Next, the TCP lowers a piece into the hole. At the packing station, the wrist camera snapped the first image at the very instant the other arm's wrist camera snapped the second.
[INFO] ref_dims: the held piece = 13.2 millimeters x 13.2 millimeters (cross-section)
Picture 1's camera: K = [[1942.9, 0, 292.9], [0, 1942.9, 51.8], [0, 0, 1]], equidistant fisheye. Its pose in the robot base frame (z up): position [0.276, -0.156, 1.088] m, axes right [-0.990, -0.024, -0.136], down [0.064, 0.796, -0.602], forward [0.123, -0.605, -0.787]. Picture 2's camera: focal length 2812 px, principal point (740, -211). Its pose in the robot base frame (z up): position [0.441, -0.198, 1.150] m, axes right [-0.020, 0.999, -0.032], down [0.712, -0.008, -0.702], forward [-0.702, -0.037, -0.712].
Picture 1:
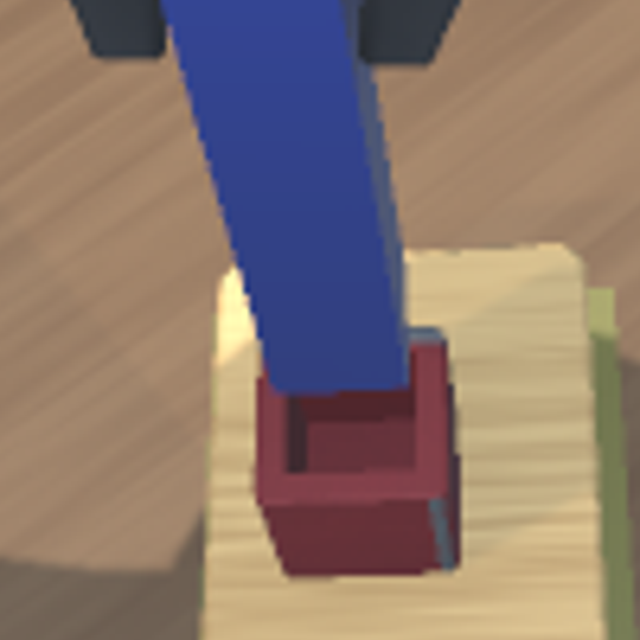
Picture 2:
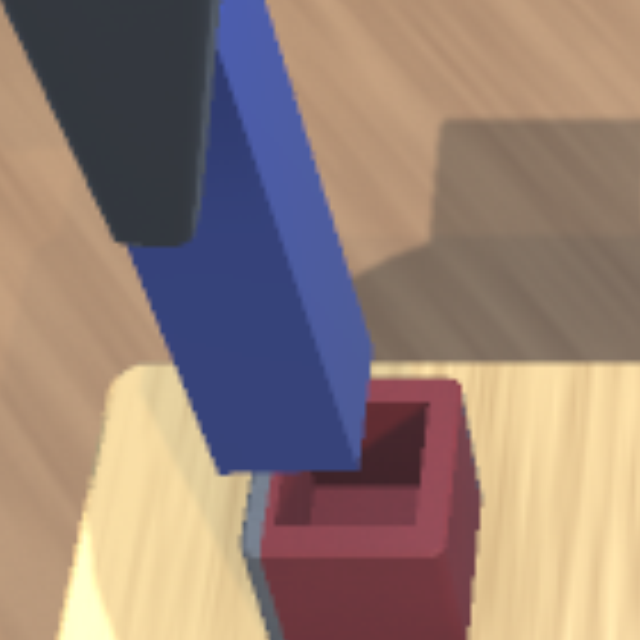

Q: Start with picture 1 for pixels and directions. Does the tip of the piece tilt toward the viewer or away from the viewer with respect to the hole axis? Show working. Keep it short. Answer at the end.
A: Tip at (342, 337)
50 mm back along its center line: (269, 6)
If it were straight, that would be at (268, 30)
The difference has a component of 23.3 px away from the viewer
At about 9.8 px/mm, that's 23.3 / 9.8 = 2.4 mm
Its top leans asin(2.4 / 50) = 3° that way, so its tip points toward the viewer
Answer: Toward
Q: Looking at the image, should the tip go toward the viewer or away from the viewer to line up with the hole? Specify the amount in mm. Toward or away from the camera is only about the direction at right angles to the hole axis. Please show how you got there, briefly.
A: Picture 1: tip at (342, 337), hole at (350, 412)
Picture 2: tip at (298, 414), hole at (352, 463)
Let g be the gap along the axis, d the offset away from picture 1's camera, and s the offset to the right in picture 1
s ≈ 1.0 mm
In picture 1 it looks 7.5 mm out along the axis: 0.46 g + 0.89 d = 7.5
In picture 2 it looks -3.9 mm across the axis (right is positive): -0.99 d + 0.1 s = -3.9
Solving: g = 8.5 mm, d = 4.0 mm
Answer: 4.0 mm toward
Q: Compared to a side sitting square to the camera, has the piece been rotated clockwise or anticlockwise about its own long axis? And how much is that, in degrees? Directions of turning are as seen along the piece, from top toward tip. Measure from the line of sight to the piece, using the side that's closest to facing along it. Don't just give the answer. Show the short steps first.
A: Across its tip, its midline runs from (282, 340) to (402, 333)
Square to the camera, that would run from (283, 350) to (401, 324)
So it's rolled about 11° clockwise
Answer: 11° clockwise
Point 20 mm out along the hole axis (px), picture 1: (327, 317)
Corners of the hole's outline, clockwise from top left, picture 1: (286, 357), (416, 351), (417, 469), (283, 475)
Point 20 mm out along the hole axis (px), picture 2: (324, 347)
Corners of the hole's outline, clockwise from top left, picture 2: (292, 402), (429, 402), (415, 525), (273, 525)
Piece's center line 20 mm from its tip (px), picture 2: (255, 293)
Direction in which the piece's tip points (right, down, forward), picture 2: [0.08, 0.70, 0.71]
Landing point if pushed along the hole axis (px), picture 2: (310, 462)
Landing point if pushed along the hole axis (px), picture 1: (351, 377)
